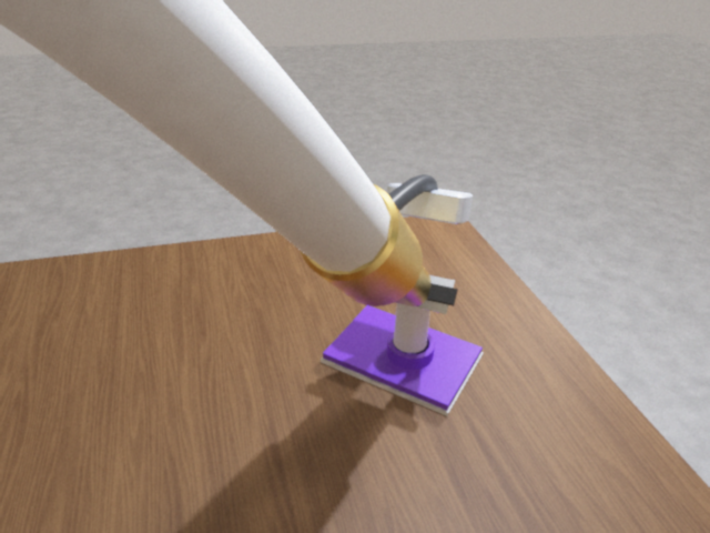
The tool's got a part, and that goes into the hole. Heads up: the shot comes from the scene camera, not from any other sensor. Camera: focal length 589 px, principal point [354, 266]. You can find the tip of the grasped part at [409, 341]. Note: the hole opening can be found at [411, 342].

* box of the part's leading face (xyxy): [393, 331, 426, 352]
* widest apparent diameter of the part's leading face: 33 px
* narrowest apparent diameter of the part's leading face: 21 px
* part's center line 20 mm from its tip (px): [411, 324]
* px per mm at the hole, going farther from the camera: 0.7
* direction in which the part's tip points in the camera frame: [-0.03, 0.83, 0.55]
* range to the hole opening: 53.8 cm
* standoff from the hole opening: 0 mm
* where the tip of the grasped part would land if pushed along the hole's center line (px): [409, 341]
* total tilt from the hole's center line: 0 degrees
